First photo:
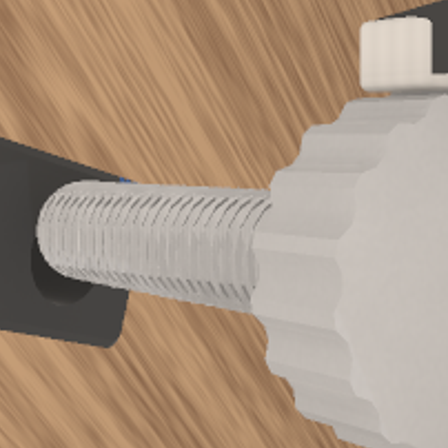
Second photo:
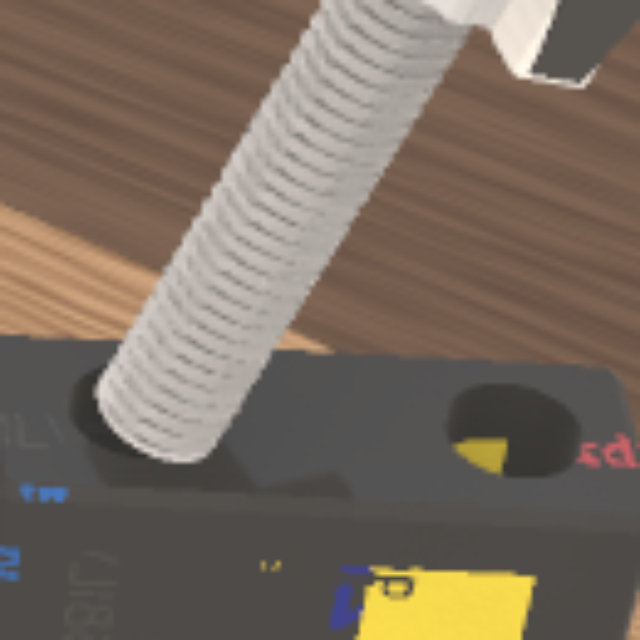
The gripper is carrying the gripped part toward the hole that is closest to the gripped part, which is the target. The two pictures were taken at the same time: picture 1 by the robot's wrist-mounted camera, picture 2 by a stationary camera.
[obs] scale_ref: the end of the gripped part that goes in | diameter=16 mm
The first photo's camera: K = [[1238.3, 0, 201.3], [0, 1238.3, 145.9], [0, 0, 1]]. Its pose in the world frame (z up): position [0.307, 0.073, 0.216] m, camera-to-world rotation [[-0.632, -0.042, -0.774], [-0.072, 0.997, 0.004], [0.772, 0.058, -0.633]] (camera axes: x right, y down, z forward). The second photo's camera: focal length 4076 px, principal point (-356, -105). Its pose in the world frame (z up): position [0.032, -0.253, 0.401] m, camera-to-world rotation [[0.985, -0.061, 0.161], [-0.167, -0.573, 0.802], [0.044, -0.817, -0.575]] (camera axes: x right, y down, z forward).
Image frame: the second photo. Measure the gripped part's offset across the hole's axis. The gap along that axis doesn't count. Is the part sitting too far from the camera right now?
No
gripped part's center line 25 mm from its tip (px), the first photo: (158, 239)
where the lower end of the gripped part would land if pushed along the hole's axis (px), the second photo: (151, 433)
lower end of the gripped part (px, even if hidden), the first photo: (79, 229)
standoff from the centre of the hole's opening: 0.003 m
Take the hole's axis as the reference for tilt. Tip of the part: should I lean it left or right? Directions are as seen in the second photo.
Right.
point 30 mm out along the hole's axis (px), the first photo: (212, 276)
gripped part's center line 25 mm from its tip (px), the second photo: (246, 264)
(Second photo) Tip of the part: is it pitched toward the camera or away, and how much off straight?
Toward, 4°
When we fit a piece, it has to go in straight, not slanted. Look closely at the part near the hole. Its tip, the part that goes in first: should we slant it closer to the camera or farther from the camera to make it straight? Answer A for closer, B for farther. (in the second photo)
B
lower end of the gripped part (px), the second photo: (154, 417)
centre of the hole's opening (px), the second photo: (137, 410)
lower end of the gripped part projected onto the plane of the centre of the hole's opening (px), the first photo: (67, 227)
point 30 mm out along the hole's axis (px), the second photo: (166, 216)
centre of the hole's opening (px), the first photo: (68, 253)
